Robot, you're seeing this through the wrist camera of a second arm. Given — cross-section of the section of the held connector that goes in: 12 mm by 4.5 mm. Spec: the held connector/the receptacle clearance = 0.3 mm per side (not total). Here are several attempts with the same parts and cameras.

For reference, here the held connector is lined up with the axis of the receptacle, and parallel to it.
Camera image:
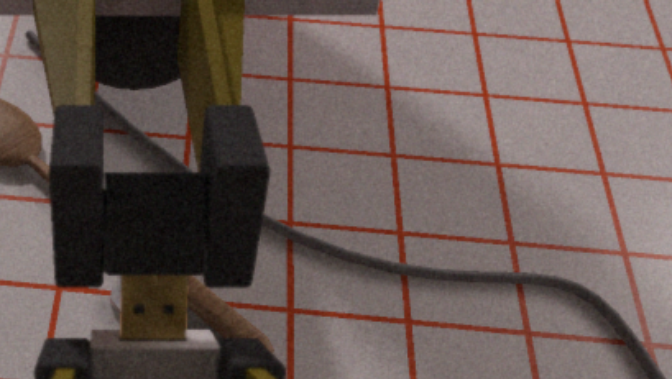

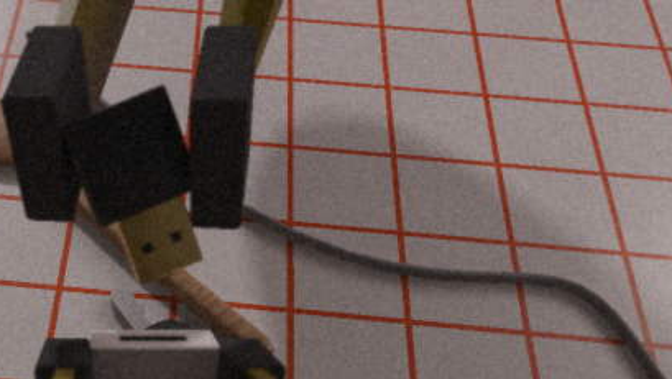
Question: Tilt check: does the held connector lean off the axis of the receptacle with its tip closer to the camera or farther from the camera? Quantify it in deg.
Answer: Farther, 6 degrees

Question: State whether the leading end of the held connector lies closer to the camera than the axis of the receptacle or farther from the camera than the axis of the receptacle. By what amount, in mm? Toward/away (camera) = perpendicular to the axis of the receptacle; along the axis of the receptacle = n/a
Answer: Closer, 2.1 mm

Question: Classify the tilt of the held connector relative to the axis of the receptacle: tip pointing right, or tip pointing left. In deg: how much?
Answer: Right, 21 degrees

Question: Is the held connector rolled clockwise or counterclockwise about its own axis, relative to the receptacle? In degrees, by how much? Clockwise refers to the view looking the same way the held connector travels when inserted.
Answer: Counterclockwise, 6 degrees

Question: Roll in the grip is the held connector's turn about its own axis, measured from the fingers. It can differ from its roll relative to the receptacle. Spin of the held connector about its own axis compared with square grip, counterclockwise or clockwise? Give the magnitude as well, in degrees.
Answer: Counterclockwise, 19 degrees

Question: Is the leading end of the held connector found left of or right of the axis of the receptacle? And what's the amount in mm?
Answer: Right, 2.9 mm

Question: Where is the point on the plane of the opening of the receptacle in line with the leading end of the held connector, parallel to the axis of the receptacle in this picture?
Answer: (168, 341)

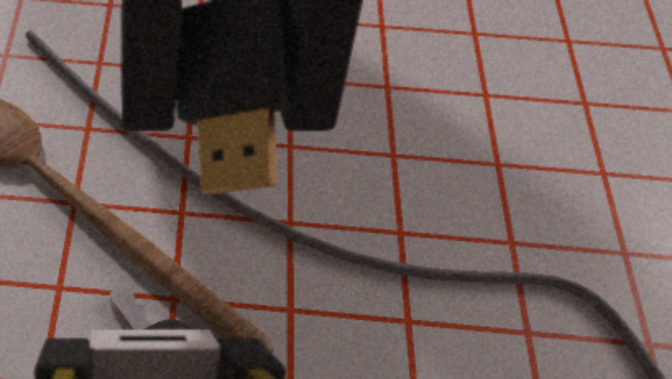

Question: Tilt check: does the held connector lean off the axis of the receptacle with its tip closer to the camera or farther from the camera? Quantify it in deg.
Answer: Closer, 8 degrees

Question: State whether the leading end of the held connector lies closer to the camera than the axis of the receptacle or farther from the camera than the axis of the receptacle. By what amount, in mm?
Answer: Closer, 4.4 mm

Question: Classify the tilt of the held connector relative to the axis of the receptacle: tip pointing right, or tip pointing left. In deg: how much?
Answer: Right, 5 degrees

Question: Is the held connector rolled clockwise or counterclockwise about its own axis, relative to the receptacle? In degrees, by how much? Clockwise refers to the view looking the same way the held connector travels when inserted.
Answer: Clockwise, 28 degrees

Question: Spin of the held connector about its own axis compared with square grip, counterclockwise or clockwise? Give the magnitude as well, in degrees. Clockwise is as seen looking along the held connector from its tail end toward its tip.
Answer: Clockwise, 28 degrees

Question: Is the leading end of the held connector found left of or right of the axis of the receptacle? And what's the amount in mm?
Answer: Right, 14.2 mm

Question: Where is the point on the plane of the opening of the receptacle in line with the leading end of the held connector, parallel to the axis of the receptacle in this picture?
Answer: (231, 345)

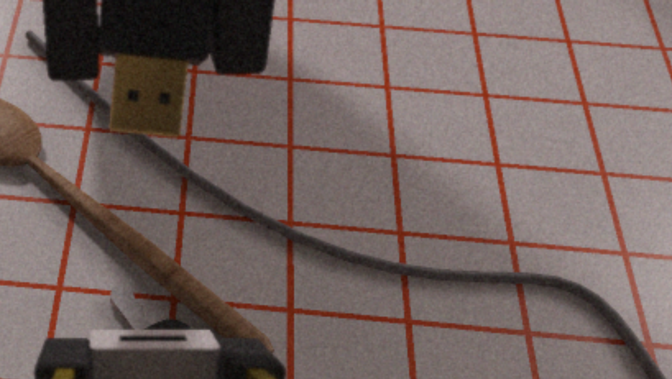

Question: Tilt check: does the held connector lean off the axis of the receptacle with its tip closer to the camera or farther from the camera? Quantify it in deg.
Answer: Closer, 2 degrees

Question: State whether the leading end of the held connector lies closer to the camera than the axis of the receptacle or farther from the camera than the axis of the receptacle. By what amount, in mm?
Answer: Farther, 0.6 mm

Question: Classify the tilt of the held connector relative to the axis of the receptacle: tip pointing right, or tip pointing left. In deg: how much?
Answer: Left, 5 degrees

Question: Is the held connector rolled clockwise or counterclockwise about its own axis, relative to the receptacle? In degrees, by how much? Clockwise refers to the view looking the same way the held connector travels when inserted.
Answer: Counterclockwise, 2 degrees

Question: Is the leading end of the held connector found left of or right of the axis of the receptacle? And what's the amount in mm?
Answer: Left, 2.1 mm

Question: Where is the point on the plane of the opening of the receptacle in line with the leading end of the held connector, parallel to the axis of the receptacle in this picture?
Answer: (141, 337)
